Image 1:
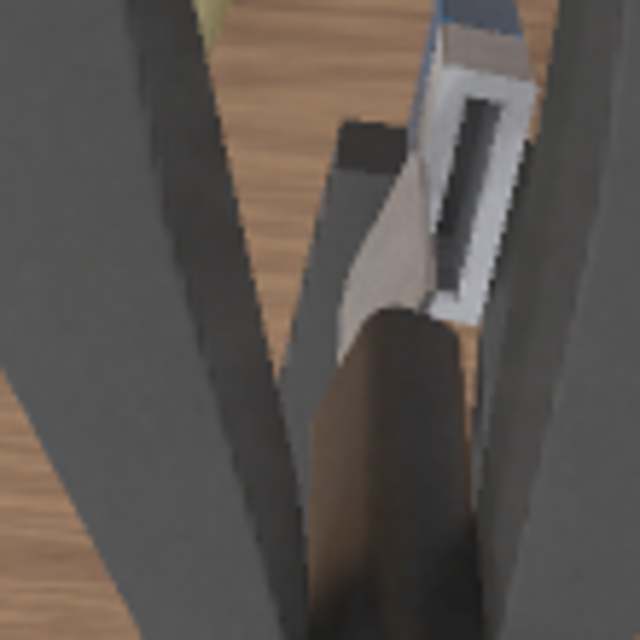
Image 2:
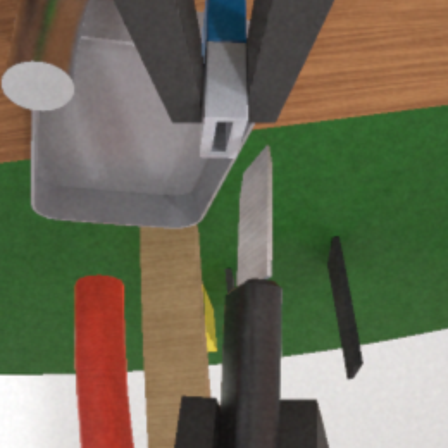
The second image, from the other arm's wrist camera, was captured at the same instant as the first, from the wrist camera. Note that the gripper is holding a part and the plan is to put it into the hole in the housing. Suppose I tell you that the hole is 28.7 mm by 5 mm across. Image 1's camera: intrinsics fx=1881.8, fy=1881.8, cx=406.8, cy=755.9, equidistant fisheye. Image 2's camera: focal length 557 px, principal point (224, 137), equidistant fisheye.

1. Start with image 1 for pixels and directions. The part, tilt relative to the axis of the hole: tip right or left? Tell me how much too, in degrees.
left, 1°

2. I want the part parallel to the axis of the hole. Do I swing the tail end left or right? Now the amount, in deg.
left, 1°

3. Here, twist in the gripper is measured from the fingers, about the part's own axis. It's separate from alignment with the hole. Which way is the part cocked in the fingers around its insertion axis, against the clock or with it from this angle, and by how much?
With the clock, 25°

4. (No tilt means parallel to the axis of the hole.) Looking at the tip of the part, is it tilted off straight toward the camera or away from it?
Toward

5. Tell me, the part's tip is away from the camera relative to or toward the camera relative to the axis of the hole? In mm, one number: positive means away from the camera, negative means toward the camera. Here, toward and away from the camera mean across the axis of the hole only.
-0.4

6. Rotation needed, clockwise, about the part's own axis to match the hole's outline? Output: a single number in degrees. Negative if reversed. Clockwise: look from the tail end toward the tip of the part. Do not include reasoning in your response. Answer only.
-13
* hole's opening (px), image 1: (462, 198)
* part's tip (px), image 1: (382, 214)
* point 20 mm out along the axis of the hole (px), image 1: (466, 248)
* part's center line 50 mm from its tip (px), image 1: (386, 422)
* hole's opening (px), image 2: (221, 139)
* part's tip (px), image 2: (255, 160)
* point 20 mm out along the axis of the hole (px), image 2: (221, 199)
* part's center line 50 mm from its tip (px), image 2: (251, 317)
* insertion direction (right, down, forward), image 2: [0.00, -0.93, 0.36]
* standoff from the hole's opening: 7.3 mm
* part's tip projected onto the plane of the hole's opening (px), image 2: (255, 138)
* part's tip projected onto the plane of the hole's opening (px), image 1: (382, 197)

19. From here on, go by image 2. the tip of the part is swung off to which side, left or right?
right

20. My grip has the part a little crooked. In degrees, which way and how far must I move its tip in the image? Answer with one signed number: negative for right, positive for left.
2°
